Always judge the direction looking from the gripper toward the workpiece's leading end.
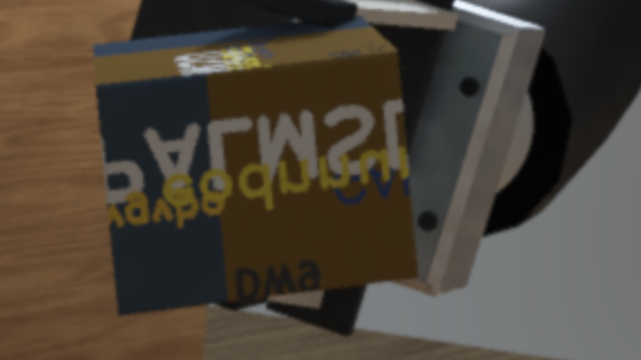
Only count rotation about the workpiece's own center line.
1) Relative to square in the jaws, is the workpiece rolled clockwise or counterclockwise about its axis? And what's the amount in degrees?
23° clockwise
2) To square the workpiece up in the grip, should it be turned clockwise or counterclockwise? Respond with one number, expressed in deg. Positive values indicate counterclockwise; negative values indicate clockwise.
23
